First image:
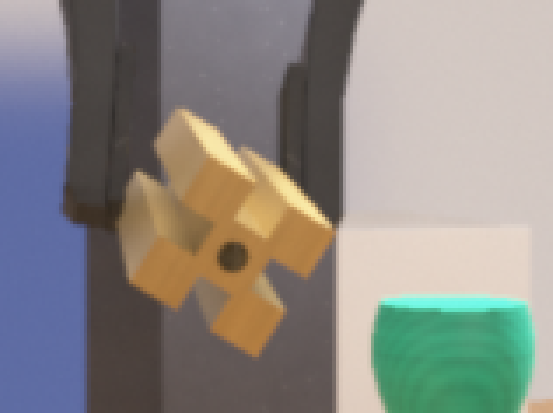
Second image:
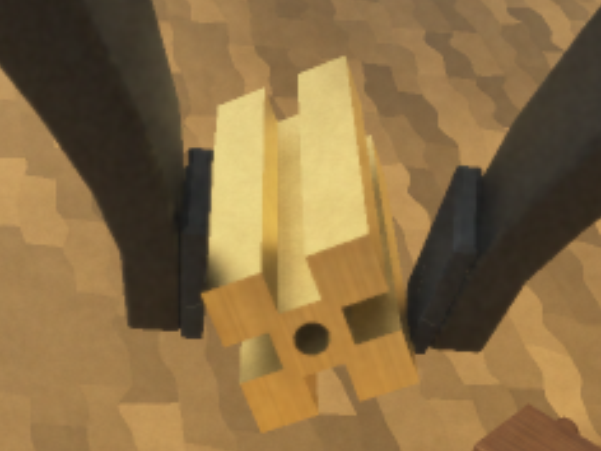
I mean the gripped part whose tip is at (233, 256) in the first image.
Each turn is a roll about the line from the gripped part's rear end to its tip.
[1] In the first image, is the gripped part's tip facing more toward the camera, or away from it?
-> Toward
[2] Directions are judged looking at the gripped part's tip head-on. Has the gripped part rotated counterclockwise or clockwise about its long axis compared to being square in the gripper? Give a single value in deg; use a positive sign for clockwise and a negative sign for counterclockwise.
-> +25
